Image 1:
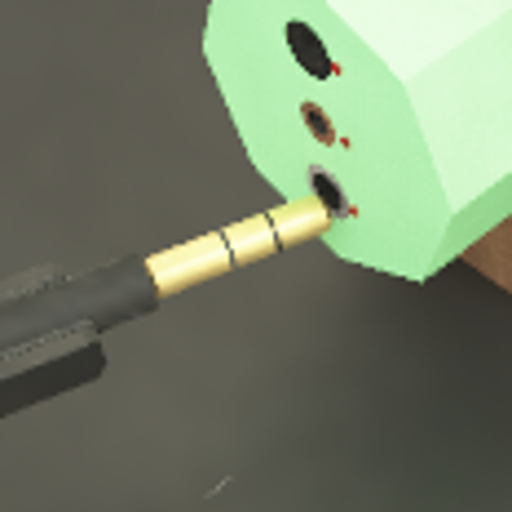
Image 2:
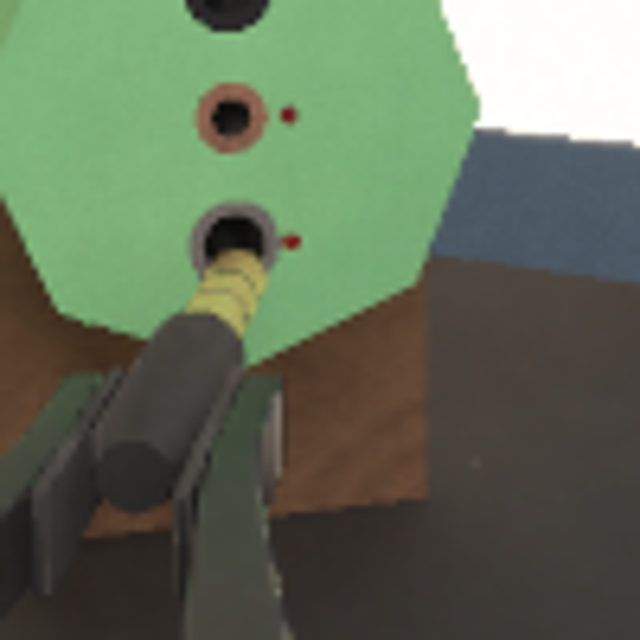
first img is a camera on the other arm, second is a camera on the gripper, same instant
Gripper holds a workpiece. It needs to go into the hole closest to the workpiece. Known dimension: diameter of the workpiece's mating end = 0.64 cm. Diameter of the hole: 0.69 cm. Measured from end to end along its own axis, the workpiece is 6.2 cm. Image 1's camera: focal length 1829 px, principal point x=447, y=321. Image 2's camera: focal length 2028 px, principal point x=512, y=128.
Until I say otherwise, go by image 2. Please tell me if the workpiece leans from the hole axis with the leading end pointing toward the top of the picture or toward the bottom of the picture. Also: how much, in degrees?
Up, 1°

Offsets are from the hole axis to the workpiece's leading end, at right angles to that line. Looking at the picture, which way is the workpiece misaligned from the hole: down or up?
Down

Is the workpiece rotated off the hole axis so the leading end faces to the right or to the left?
Right

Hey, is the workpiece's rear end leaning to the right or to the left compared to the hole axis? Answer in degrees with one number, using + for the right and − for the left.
-19

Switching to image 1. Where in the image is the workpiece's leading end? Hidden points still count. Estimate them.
x=326, y=210

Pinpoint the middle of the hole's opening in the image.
x=327, y=191

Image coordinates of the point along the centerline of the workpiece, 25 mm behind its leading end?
x=177, y=269

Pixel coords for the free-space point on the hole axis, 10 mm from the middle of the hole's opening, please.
x=279, y=225

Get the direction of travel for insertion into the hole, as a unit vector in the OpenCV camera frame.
[0.70, -0.55, 0.45]

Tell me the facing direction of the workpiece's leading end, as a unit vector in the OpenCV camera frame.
[0.89, -0.37, 0.26]

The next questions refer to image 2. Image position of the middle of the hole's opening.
x=234, y=245

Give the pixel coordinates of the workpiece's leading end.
x=238, y=276

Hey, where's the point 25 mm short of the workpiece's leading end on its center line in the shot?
x=204, y=342

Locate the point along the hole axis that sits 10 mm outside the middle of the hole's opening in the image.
x=253, y=266

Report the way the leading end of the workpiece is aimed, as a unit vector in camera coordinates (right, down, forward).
[0.00, -0.18, 0.98]

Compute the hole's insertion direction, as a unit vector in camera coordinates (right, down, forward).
[-0.32, -0.16, 0.93]

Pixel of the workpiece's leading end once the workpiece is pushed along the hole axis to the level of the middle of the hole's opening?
x=237, y=274

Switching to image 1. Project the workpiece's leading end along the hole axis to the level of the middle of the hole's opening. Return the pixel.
x=330, y=207

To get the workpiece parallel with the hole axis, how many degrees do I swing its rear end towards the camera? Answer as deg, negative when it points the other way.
+13
